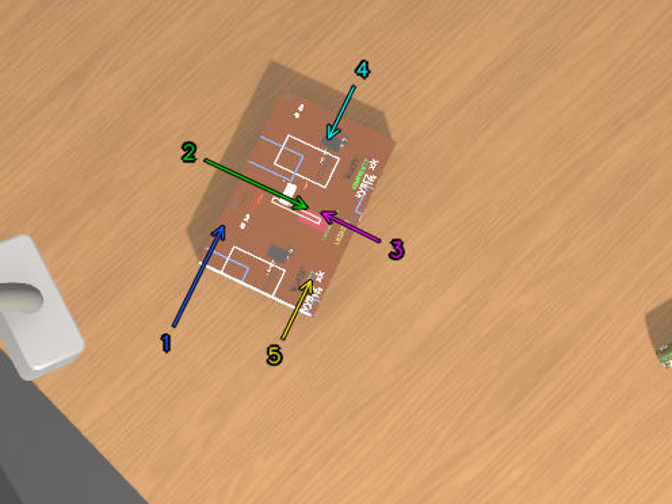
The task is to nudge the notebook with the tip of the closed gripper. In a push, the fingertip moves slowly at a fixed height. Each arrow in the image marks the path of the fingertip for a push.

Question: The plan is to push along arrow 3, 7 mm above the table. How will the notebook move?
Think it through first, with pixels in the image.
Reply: The push goes from [379, 241] to [323, 213].
In the image, it goes mostly left.
The center of mass is at [298, 202].
The push's line passes through the center of mass.
Pushing left, through the center of mass, slides it with almost no turn.
Answer: It slides along with almost no turn.
